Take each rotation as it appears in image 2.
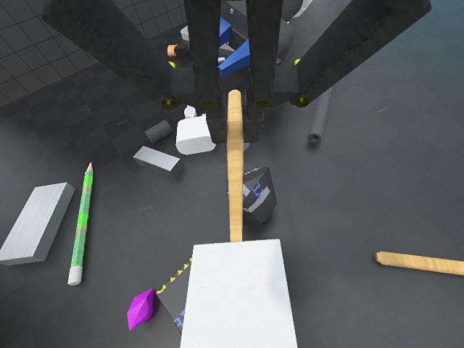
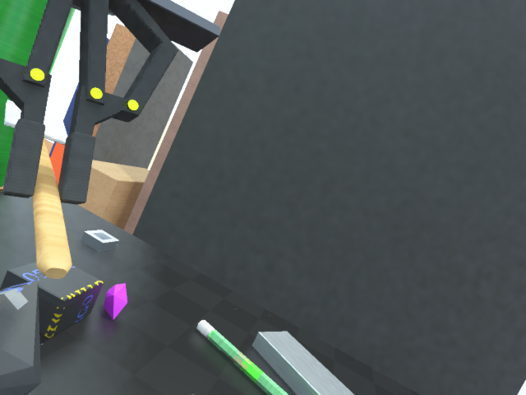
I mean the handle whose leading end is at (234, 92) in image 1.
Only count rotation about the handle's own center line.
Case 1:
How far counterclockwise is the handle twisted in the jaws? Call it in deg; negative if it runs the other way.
-8
